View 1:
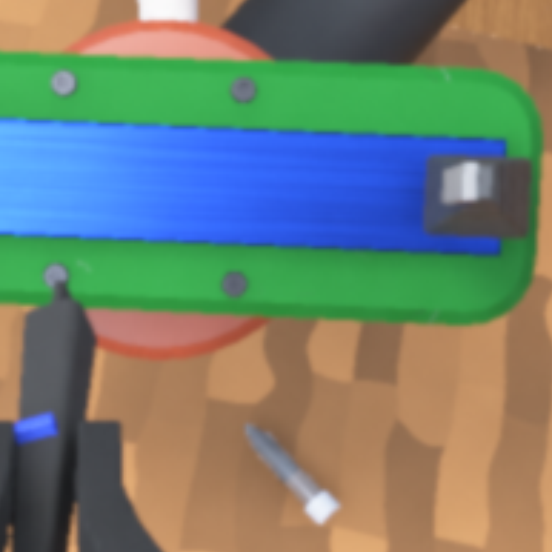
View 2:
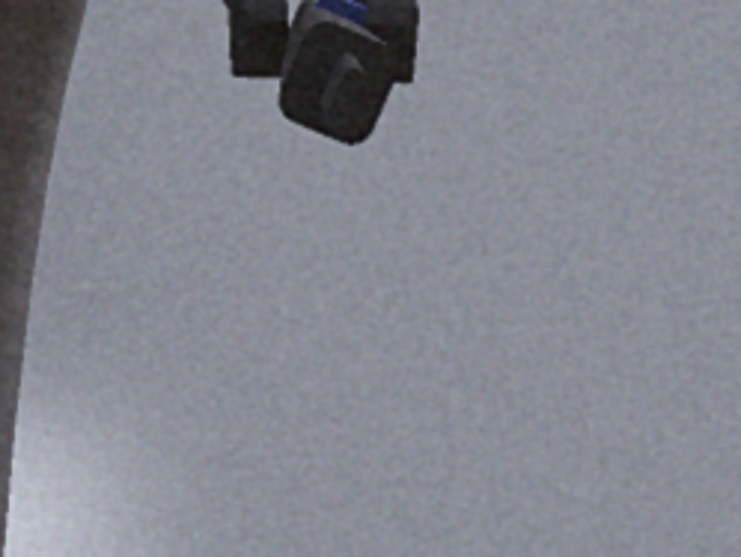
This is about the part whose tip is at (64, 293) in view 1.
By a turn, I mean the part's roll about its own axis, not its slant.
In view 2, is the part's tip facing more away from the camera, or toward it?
toward
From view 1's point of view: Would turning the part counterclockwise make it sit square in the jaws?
no
